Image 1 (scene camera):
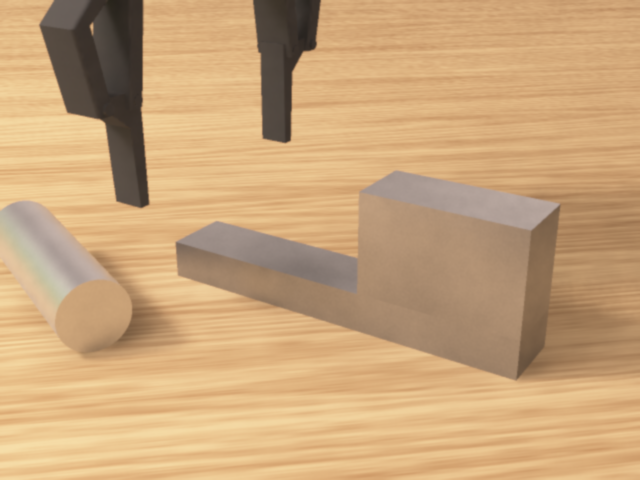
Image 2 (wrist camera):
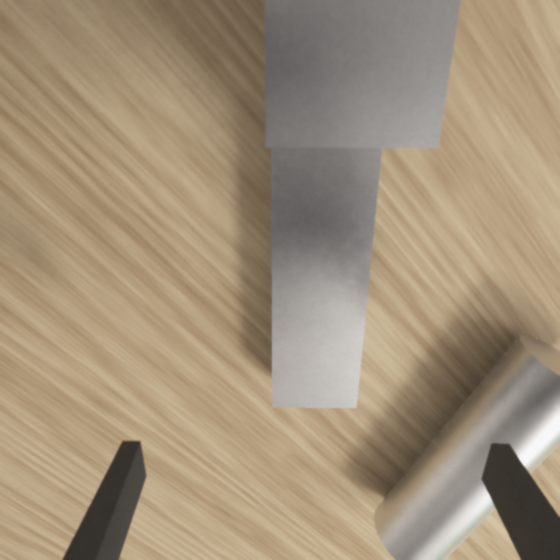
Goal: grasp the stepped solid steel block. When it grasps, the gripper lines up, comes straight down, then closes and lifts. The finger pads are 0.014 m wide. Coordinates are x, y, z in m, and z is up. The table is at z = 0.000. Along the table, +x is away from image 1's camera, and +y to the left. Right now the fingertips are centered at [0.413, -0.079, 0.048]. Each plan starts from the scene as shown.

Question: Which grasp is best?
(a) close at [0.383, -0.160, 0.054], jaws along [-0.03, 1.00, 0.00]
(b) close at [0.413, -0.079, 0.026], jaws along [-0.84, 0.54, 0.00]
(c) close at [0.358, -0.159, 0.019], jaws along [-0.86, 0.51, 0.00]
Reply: (c)

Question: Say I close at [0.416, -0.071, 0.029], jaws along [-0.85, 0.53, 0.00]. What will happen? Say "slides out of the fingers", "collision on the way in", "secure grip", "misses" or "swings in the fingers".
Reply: misses

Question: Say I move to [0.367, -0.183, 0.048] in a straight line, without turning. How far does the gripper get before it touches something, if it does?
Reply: All the way

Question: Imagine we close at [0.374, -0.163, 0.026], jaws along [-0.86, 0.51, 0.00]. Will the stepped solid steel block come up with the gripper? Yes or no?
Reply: Yes

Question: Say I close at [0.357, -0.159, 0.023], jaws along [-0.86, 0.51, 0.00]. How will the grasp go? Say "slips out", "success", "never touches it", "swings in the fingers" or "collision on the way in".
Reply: success

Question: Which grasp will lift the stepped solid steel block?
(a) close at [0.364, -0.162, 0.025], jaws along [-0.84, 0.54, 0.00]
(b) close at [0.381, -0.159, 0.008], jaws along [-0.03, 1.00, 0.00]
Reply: (a)

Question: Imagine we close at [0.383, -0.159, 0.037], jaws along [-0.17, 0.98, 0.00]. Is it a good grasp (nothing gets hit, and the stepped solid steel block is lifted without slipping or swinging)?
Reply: No

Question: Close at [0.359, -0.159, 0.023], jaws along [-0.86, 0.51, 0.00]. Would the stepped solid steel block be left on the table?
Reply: No
